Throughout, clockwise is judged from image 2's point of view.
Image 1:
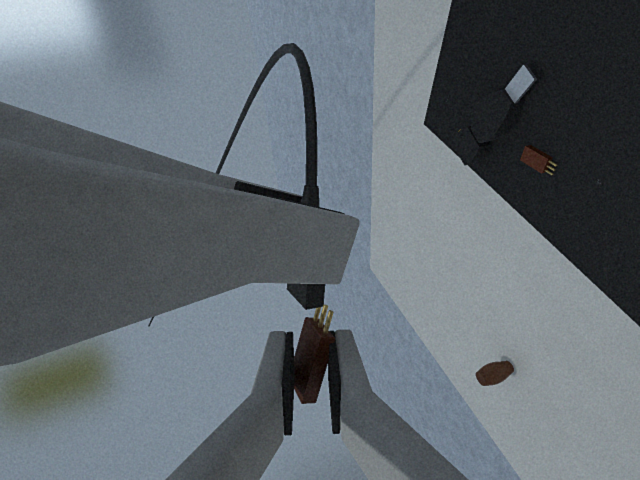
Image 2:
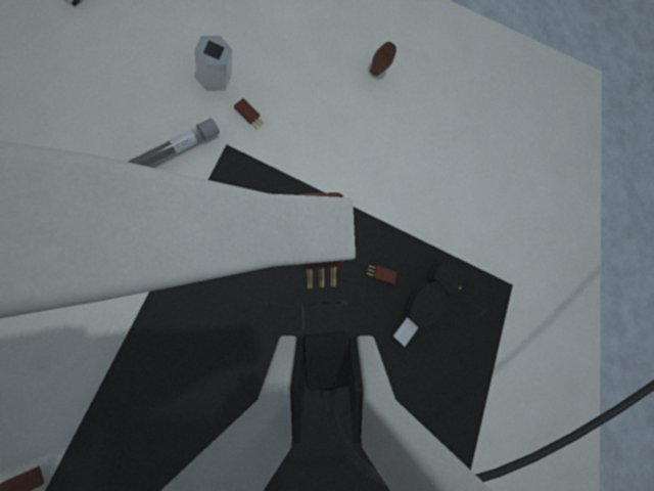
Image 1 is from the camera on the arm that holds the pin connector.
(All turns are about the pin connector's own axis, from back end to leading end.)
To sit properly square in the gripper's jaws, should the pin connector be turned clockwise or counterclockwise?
Counterclockwise
